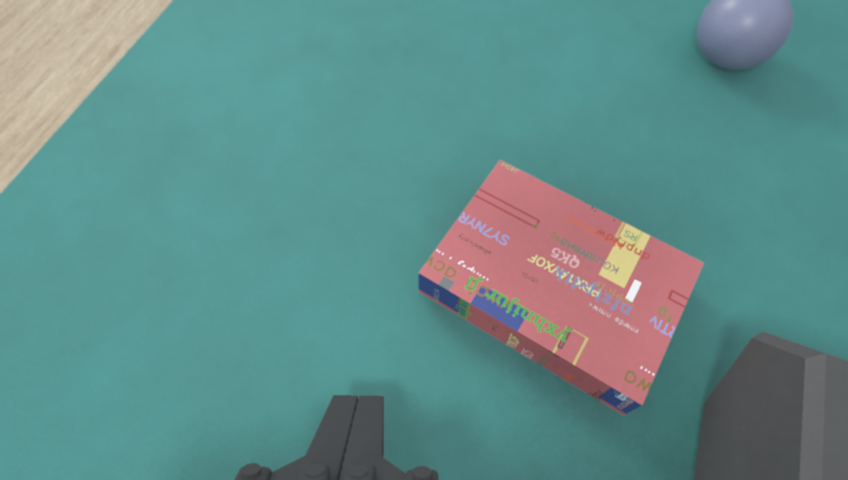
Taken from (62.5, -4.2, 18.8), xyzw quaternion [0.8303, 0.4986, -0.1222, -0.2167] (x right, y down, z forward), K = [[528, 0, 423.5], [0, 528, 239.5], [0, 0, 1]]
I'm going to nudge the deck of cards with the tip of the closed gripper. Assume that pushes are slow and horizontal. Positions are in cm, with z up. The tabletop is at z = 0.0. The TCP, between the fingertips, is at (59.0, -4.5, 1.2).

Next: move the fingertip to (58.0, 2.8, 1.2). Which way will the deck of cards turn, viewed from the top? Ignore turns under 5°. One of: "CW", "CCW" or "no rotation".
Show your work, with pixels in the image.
The push goes from (358, 423) to (529, 298).
In the image, it goes mostly right.
The center of mass is at (557, 277). Projected to the push's height, it's at (559, 273).
The push's line passes through the center of mass.
Pushing right, through the center of mass, slides it with almost no turn.
Answer: no rotation

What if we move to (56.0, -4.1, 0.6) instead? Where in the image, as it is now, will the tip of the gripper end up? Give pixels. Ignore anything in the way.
(332, 342)
